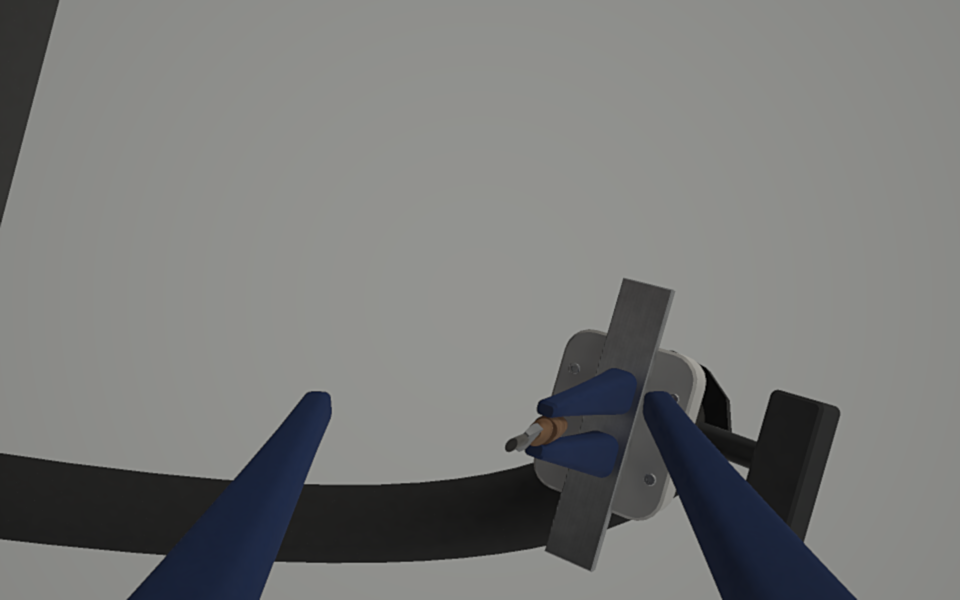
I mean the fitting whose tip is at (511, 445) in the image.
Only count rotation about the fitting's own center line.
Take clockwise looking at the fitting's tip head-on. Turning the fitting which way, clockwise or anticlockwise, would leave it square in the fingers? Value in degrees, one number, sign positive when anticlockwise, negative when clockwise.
25
